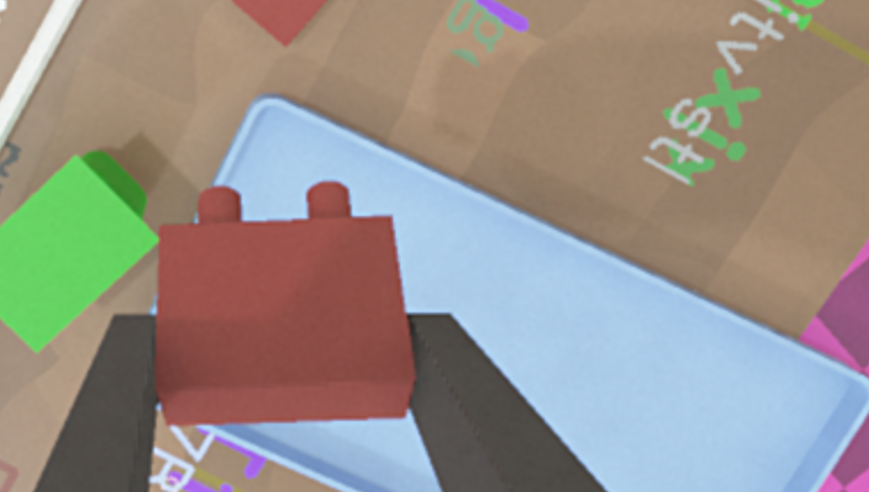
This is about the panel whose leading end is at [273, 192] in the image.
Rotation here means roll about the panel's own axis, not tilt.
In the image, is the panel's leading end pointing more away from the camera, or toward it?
away

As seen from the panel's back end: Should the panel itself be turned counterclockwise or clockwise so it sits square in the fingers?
clockwise
